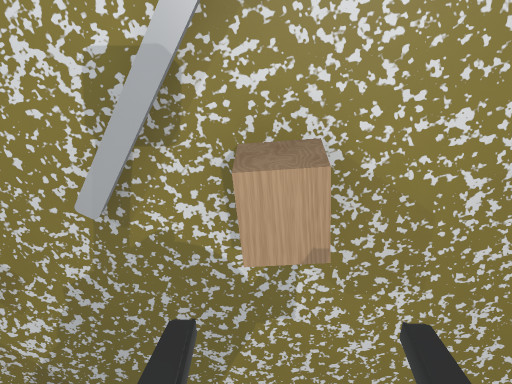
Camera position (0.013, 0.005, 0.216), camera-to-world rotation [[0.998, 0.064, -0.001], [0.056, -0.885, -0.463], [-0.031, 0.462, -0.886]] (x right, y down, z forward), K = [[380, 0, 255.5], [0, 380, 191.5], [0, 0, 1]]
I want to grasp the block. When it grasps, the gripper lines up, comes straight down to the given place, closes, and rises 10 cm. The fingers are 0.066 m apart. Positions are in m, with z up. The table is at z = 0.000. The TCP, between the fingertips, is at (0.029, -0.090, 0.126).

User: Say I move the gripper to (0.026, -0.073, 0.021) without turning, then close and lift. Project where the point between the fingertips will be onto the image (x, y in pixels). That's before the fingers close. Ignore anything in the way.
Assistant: (282, 155)

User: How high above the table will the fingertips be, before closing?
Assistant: 0.021 m

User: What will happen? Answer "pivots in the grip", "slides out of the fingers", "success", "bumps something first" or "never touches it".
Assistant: success
